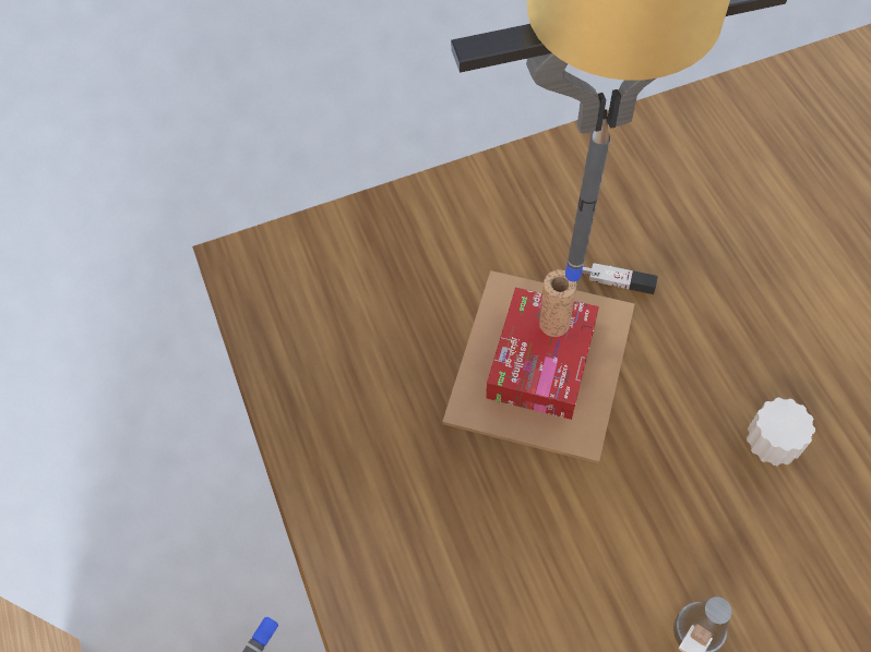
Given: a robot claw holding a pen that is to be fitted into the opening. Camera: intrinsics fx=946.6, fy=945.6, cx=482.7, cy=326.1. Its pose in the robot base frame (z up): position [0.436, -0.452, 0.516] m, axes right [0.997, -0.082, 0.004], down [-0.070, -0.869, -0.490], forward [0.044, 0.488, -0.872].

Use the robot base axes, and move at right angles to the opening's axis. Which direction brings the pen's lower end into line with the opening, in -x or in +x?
-x

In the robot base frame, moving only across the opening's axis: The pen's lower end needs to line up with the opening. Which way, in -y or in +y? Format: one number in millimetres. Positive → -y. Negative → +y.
-1

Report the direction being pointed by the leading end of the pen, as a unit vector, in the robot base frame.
[-0.01, 0.02, -1.00]

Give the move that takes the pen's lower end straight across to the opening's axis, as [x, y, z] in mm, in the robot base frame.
[-6.2, 1.0, 0.0]

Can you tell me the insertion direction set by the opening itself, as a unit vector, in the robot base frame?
[0.00, 0.00, -1.00]

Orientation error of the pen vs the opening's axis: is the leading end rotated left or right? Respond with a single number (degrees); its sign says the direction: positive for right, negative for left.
-1

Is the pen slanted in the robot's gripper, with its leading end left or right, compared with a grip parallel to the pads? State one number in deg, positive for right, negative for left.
-1

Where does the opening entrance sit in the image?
[560, 283]

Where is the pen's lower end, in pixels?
[572, 275]

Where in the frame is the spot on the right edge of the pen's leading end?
[579, 276]

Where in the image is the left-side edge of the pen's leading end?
[566, 274]

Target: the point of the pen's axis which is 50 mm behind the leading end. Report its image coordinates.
[583, 223]

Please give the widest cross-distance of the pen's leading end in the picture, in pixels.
12 px

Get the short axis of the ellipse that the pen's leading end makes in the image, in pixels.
10 px

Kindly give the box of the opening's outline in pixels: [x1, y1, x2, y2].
[551, 276, 569, 291]

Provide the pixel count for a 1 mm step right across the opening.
1.8

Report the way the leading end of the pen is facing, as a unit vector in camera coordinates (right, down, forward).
[-0.02, 0.47, 0.88]

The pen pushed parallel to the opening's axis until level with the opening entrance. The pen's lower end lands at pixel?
[571, 284]
